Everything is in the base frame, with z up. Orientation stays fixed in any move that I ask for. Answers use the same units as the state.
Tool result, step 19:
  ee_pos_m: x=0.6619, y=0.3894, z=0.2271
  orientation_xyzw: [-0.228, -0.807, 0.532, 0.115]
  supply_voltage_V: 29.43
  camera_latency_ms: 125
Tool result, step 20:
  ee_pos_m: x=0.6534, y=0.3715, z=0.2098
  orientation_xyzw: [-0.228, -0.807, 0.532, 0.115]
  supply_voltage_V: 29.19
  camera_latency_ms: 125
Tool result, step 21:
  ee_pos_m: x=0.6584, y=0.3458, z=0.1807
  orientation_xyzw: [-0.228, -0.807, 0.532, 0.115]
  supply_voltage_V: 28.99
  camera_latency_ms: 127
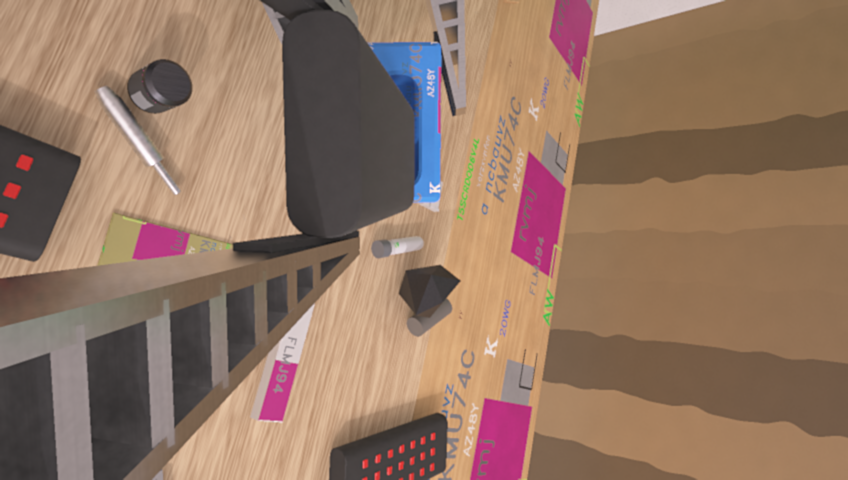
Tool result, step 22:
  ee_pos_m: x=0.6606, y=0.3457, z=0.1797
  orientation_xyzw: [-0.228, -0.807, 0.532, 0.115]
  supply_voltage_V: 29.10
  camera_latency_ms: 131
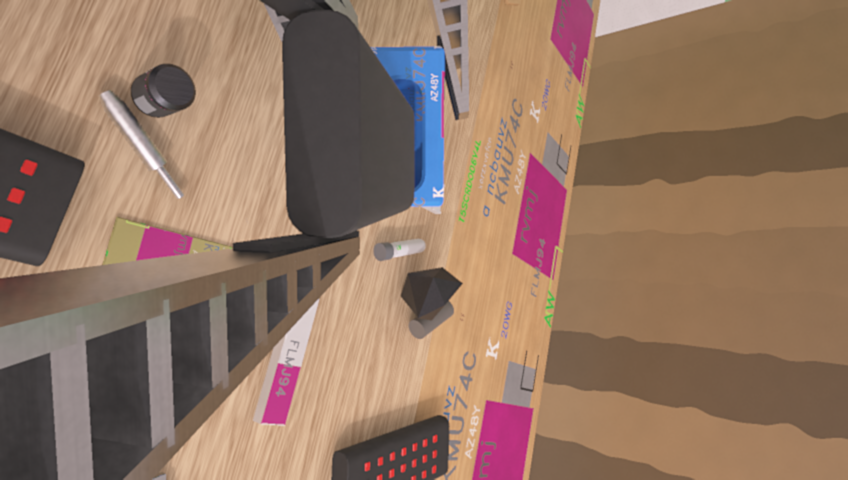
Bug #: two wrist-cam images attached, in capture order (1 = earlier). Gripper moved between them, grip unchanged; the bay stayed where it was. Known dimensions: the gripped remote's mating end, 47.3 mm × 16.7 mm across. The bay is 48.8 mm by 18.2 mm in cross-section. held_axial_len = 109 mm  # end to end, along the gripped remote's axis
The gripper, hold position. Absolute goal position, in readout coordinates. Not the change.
x=0.6606, y=0.3457, z=0.1797
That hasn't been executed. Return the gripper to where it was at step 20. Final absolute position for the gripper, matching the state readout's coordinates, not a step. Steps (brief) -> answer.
Now at x=0.6606, y=0.3457, z=0.1797
Move by x=-0.0072, y=0.0258, z=0.0301
x: 0.6606 - 0.0072 = 0.6534
y: 0.3457 + 0.0258 = 0.3715
z: 0.1797 + 0.0301 = 0.2098
=> x=0.6534, y=0.3715, z=0.2098
